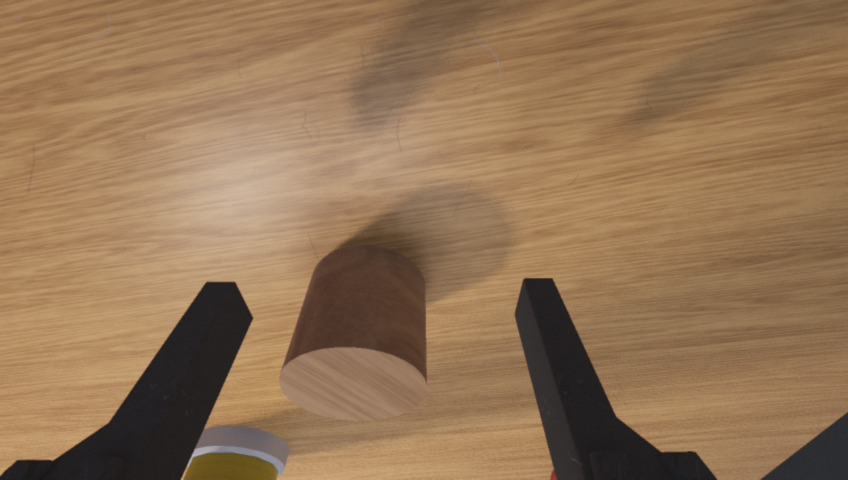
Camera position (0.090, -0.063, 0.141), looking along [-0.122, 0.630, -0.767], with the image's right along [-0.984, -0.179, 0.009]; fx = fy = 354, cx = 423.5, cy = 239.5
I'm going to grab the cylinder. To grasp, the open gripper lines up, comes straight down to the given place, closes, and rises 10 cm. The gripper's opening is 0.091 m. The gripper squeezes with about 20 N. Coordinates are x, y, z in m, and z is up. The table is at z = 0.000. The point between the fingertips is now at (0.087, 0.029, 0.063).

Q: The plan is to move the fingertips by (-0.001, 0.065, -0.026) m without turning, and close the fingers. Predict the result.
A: It's held firmly, and lifts cleanly.

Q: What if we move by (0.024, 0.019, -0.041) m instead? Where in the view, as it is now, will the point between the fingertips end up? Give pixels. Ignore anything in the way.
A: (331, 249)

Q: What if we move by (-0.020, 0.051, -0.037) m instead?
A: (416, 312)

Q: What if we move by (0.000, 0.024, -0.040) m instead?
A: (383, 266)

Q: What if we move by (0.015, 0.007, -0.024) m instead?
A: (346, 258)
